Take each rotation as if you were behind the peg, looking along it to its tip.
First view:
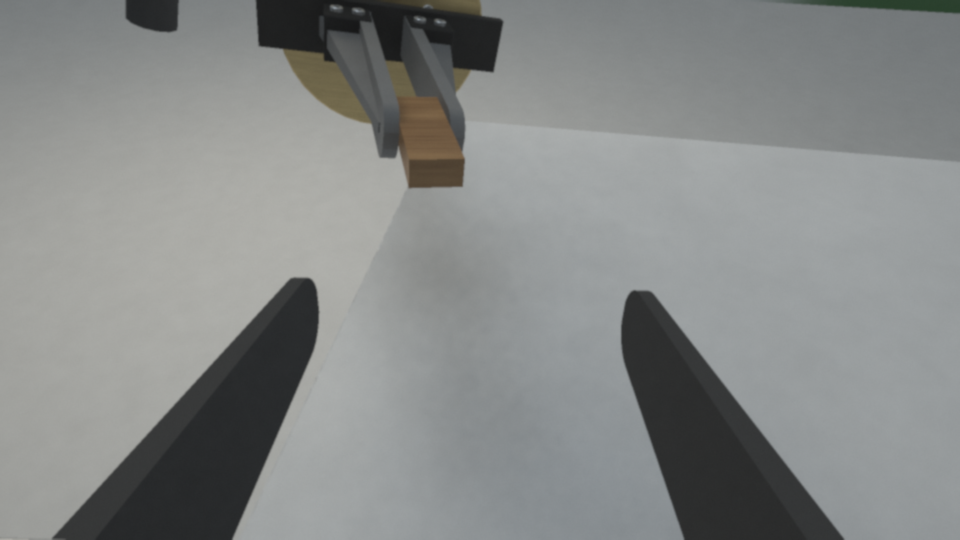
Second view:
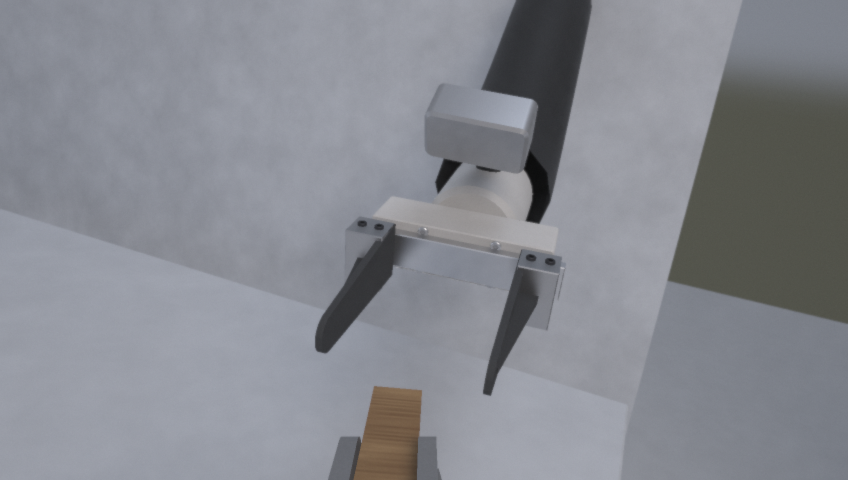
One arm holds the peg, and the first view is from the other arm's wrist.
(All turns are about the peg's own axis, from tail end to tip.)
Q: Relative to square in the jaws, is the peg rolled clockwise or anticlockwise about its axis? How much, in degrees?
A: 5° clockwise
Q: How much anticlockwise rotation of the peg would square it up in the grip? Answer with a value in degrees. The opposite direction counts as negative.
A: 5
